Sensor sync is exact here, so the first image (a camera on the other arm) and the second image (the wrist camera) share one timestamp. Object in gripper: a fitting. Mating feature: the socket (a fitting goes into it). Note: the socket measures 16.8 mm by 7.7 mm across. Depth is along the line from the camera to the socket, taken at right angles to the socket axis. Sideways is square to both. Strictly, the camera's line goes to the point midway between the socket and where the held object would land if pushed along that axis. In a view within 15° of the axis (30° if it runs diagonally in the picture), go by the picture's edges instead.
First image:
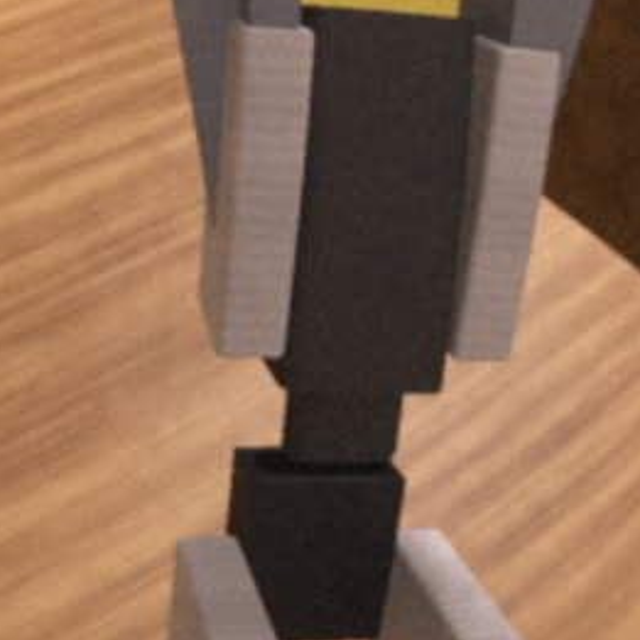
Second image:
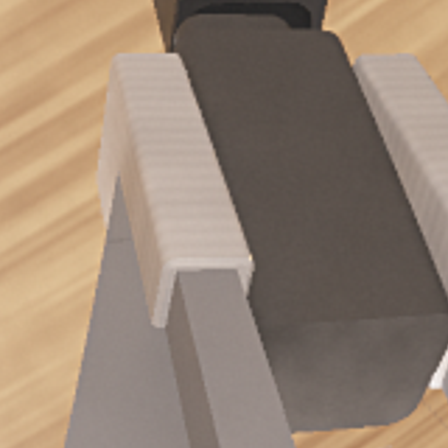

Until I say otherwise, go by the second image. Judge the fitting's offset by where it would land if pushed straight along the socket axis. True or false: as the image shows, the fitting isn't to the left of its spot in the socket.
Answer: False
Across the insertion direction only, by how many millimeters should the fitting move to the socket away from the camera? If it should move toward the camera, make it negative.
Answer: +1.0 mm
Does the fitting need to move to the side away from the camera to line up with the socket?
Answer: Yes
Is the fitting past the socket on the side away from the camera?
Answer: No
